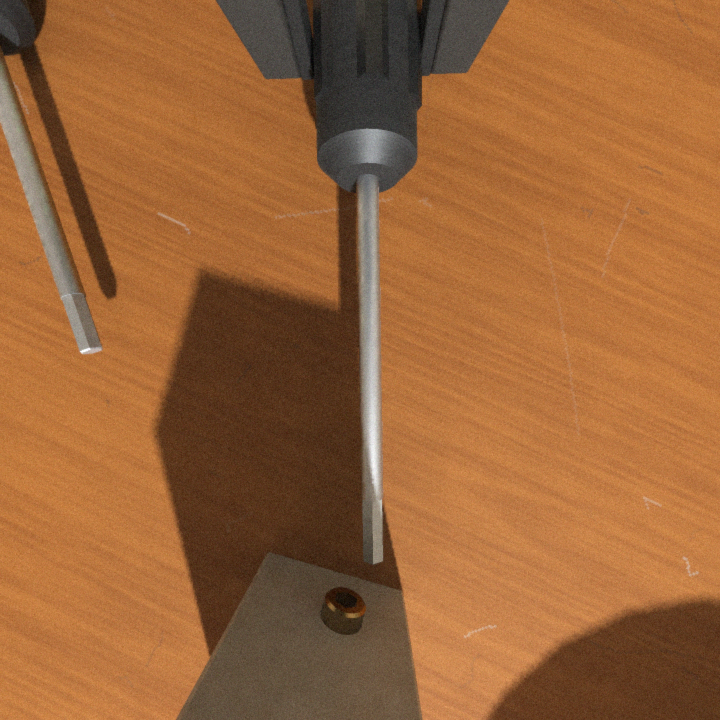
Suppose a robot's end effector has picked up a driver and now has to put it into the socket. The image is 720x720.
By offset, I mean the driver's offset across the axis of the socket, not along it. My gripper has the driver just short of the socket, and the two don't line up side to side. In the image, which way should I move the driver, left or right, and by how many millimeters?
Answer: Left, 2 mm

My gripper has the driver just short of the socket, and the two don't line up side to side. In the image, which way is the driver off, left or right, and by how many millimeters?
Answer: Right, 2 mm

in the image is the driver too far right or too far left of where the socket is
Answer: too far right

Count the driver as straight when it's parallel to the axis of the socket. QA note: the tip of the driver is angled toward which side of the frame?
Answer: Right

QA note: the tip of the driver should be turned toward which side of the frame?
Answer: Left

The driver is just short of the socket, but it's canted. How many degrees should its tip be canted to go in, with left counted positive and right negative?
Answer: +16°

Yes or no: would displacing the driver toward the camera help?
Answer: Yes

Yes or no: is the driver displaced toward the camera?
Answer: No

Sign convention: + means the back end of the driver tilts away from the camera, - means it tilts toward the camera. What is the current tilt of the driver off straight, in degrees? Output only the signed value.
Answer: -4

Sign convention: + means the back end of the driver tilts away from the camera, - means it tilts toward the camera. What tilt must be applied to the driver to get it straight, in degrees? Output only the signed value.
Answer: +4

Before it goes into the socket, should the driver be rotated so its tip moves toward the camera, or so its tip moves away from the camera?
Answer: It should be rotated so its tip moves toward the camera.
